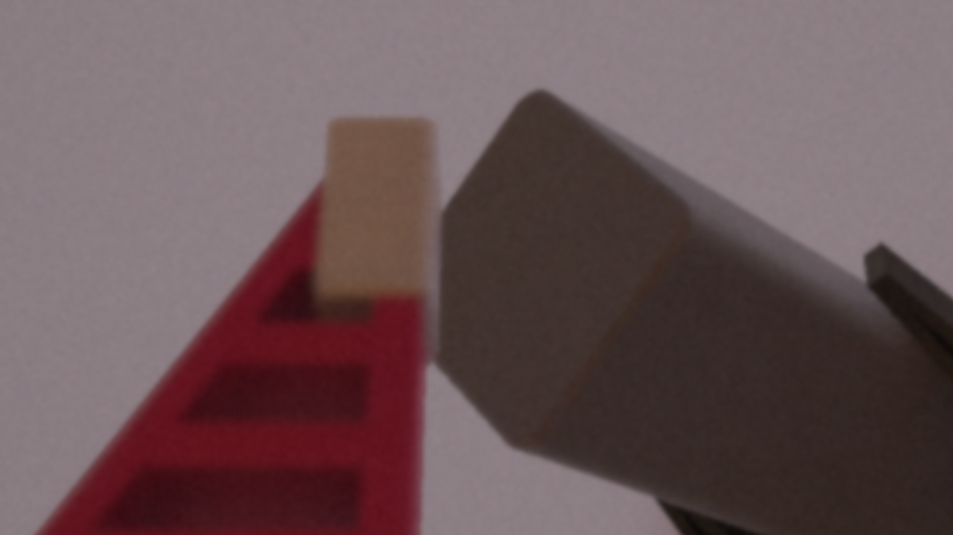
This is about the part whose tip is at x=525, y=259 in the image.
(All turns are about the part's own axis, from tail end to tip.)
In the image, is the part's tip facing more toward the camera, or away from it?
Toward
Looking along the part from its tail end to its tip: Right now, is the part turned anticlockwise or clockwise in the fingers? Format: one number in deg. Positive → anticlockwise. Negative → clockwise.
-20
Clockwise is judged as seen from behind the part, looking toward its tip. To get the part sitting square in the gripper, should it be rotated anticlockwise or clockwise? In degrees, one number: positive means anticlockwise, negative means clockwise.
20
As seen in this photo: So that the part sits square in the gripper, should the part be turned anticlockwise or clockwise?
Clockwise
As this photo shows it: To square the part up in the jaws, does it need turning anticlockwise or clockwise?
Clockwise
